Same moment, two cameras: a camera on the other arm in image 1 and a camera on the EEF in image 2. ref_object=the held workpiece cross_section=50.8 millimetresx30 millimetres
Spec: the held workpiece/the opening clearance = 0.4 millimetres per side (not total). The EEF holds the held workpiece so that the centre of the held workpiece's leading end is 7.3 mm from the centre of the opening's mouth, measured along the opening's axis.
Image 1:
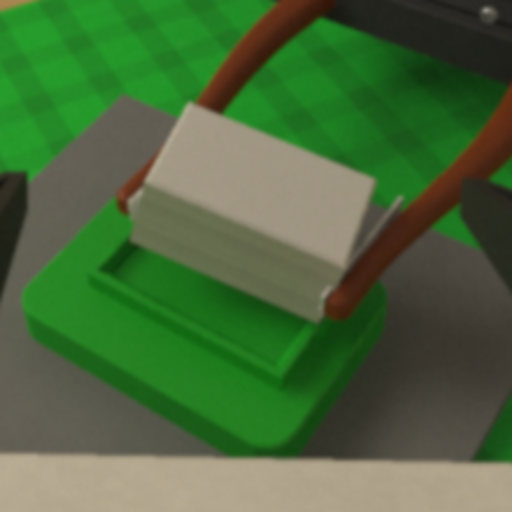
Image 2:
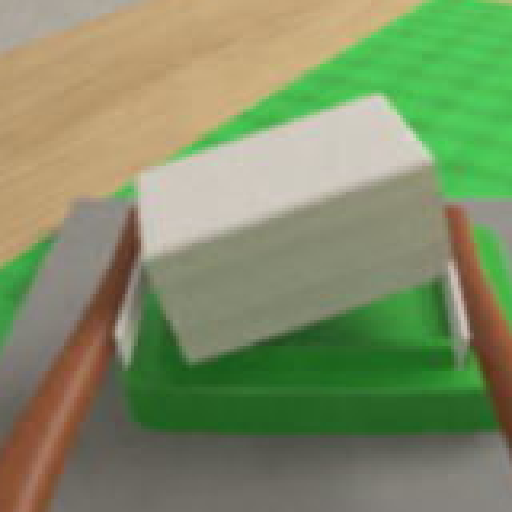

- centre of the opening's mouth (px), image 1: [222, 272]
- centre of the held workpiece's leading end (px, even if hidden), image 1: [241, 240]
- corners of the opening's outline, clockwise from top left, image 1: [175, 196], [339, 275], [276, 358], [108, 268]
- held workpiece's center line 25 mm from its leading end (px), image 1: [263, 179]
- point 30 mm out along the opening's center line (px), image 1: [220, 191]
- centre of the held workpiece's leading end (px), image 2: [305, 275]
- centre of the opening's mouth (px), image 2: [315, 286]
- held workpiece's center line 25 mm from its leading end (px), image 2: [271, 167]
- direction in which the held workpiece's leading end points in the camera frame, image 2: [0.23, 0.82, 0.52]
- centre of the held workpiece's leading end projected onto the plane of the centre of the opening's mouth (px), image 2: [306, 305]
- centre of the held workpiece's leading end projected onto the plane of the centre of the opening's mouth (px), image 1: [241, 259]
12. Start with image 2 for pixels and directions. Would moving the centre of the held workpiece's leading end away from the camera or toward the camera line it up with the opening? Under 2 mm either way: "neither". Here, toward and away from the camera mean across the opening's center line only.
away
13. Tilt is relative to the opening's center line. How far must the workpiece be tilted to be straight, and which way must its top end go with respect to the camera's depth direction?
3 degrees, top end away from the camera
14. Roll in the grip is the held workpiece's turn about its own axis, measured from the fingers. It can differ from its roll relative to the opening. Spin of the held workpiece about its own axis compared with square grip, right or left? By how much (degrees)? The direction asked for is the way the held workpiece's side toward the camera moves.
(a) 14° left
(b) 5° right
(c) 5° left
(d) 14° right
d
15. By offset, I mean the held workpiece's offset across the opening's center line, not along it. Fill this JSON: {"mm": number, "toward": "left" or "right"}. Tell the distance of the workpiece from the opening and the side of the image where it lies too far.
{"mm": 1.8, "toward": "left"}
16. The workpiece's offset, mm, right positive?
-1.8 mm
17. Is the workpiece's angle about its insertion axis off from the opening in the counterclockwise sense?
Yes.
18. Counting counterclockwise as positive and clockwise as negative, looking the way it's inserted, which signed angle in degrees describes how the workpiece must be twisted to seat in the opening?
-14°
